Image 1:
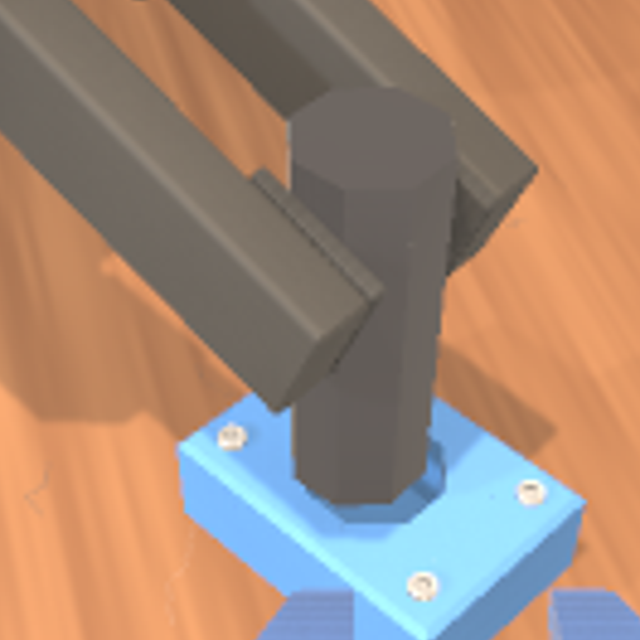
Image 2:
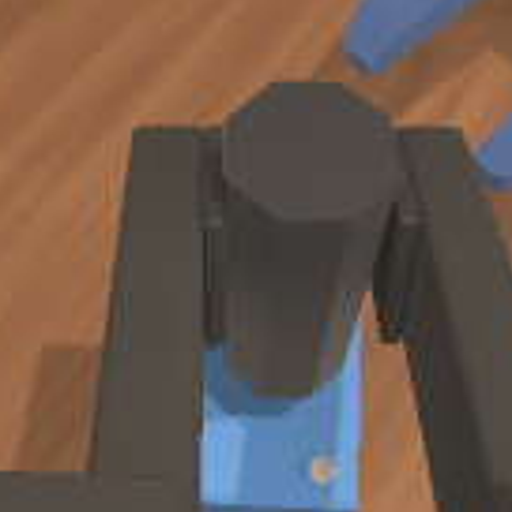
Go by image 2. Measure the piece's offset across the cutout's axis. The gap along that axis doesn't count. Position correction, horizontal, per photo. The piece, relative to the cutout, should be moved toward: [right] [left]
Left
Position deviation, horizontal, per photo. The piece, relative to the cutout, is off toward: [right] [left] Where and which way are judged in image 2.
Right
